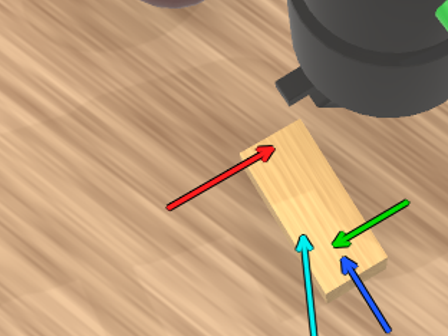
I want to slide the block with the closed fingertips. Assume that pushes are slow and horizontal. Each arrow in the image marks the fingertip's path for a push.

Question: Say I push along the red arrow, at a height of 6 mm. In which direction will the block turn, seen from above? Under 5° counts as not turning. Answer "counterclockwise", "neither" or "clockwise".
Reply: clockwise
